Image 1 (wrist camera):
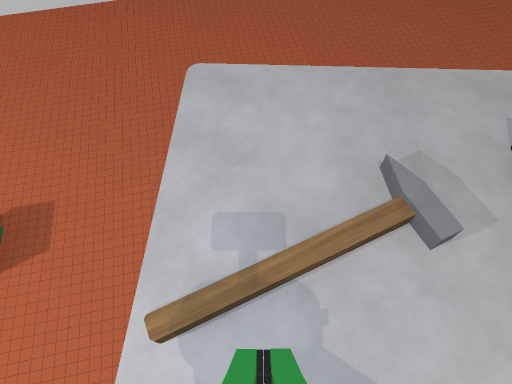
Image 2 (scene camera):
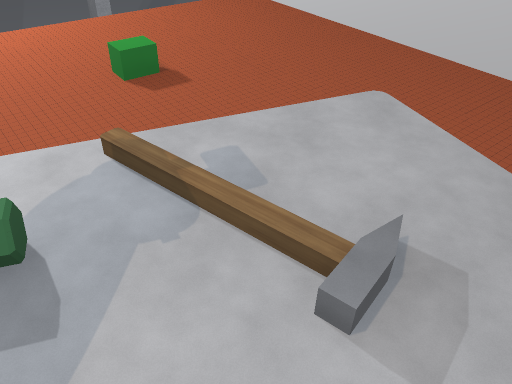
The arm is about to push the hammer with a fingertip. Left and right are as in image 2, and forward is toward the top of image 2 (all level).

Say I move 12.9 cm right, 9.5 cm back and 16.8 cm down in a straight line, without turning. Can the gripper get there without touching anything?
No.
